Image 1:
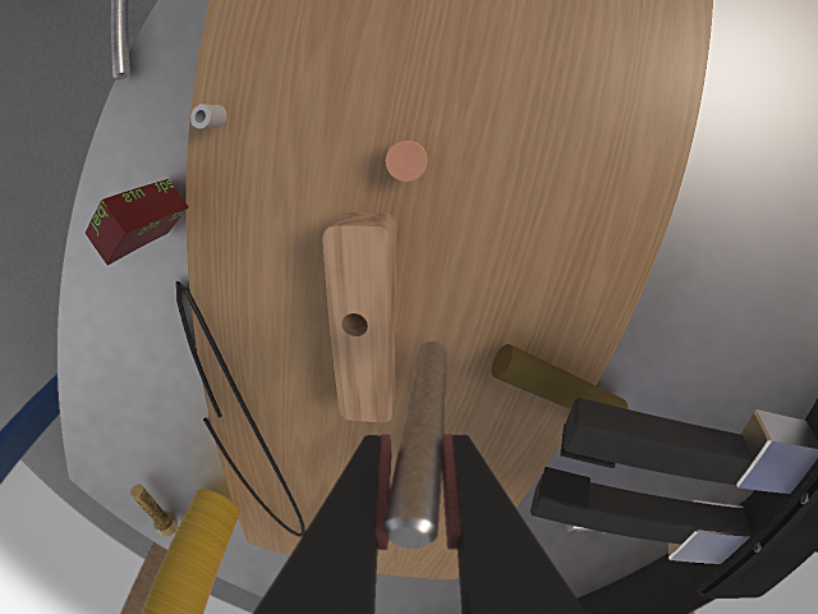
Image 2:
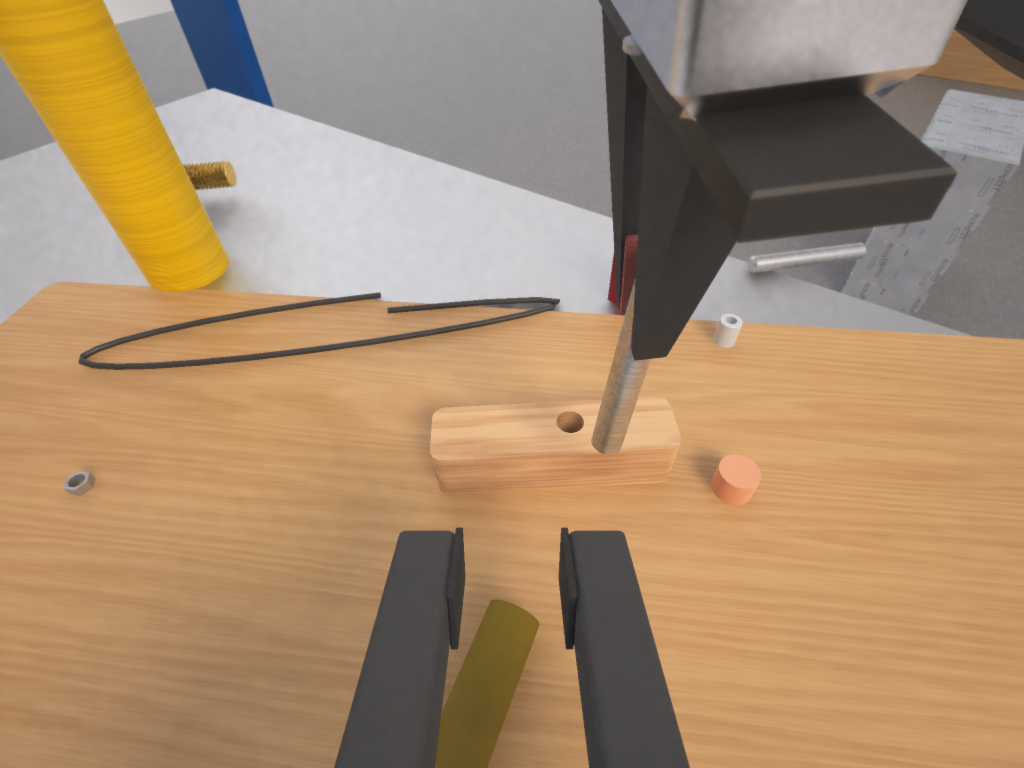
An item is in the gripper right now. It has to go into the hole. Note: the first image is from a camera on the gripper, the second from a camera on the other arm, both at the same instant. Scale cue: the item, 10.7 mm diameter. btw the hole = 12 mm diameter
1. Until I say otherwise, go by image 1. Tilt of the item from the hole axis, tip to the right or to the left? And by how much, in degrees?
right, 4.8°
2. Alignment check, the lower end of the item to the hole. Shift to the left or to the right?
left
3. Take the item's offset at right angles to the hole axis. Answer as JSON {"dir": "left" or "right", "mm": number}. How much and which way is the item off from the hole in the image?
{"dir": "right", "mm": 32.6}
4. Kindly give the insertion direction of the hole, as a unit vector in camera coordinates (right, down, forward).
[0.05, -0.45, 0.89]
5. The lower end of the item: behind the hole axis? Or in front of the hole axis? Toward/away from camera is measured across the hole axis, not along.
in front
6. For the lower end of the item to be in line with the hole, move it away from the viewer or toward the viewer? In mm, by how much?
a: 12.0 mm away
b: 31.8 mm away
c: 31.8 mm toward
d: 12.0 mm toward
a
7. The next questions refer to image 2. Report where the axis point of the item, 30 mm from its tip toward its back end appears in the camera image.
(624, 382)
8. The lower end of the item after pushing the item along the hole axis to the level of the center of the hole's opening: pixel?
(597, 489)
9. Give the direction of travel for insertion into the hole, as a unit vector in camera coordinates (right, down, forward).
[0.03, 0.68, 0.74]
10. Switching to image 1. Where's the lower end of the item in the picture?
(432, 352)
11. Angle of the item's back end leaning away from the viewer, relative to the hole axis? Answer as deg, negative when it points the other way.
-5.4
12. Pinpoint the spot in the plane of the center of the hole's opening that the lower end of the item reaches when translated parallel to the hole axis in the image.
(431, 314)
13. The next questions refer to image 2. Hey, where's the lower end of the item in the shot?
(605, 445)
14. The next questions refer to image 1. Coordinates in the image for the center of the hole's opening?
(354, 325)
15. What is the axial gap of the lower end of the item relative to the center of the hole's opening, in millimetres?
29.3 mm
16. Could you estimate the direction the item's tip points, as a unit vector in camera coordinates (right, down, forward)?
[0.11, -0.35, 0.93]
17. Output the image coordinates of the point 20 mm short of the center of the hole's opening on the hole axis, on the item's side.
(346, 349)
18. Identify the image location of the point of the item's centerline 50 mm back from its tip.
(421, 446)
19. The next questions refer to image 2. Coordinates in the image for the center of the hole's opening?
(570, 421)
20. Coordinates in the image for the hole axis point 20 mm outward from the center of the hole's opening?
(572, 391)
